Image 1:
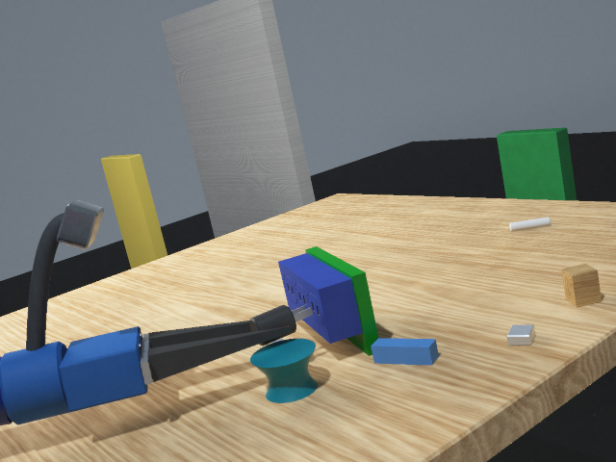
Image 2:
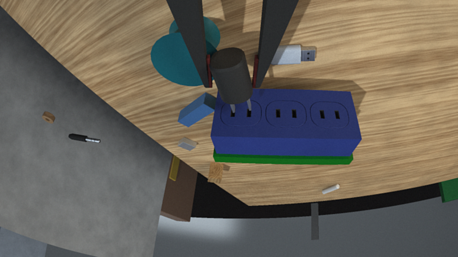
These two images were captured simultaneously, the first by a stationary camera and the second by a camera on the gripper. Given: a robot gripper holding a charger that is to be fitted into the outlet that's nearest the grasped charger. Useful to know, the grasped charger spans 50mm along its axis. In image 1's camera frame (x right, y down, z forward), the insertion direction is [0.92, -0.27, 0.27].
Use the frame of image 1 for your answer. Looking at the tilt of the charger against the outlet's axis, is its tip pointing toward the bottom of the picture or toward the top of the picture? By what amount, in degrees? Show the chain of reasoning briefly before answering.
Tip at (309, 309)
30 mm back along its center line: (277, 323)
If it were straight, that would be at (275, 320)
The difference has a component of 3.2 px toward the bottom of the picture
At about 1.22 px/mm, that's 3.2 / 1.22 = 2.6 mm
Its rear end leans asin(2.6 / 30) = 5° that way, so its tip points toward the top of the picture
=> 5 degrees up
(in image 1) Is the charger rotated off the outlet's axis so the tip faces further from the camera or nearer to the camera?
Further
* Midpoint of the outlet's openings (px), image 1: (315, 308)
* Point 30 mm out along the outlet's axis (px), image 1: (281, 319)
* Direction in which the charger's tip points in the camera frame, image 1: [0.87, -0.33, 0.38]
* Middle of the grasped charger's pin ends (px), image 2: (242, 108)
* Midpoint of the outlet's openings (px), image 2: (240, 112)
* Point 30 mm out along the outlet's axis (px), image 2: (237, 86)
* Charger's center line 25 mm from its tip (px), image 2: (235, 85)
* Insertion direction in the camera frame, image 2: [0.12, 0.53, 0.84]
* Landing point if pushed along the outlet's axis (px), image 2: (242, 112)
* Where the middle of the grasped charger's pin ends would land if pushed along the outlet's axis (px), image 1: (314, 308)
